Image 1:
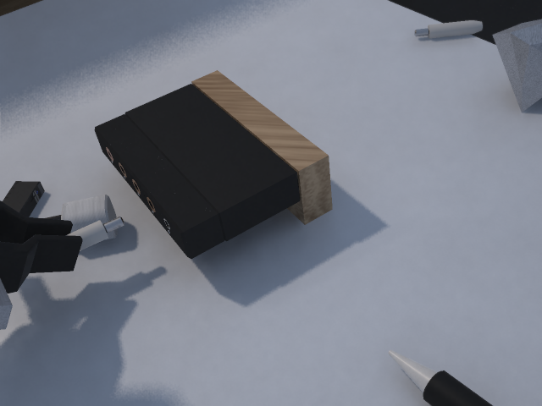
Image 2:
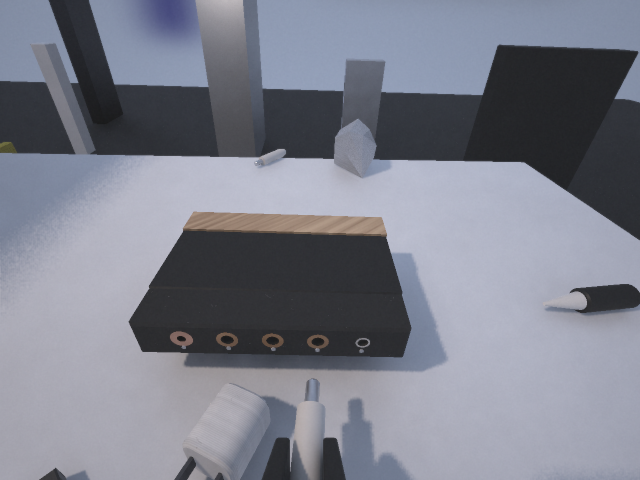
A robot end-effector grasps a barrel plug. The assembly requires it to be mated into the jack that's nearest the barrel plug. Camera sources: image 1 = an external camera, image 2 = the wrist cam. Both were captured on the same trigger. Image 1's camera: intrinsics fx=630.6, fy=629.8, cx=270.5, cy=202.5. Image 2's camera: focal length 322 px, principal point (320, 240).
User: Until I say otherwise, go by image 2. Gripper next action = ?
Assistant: Tilt the barrel plug's tail end 3 degrees to the right, pivoting on its tip. Shift the barrel plug 1.8 mm to the right and 2.5 mm nearer to the camera. Then push it straight in.
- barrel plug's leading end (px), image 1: (122, 220)
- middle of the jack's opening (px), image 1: (151, 204)
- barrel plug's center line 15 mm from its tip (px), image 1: (97, 232)
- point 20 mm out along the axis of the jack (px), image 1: (118, 221)
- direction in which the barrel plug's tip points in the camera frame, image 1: [0.85, -0.41, 0.32]
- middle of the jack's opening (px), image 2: (317, 341)
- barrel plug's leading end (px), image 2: (313, 381)
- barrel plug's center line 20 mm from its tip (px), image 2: (309, 434)
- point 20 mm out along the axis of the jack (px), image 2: (317, 384)
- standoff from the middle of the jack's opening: 17.1 mm
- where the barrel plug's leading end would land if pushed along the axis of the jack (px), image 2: (313, 345)
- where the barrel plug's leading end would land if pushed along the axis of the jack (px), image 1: (150, 206)
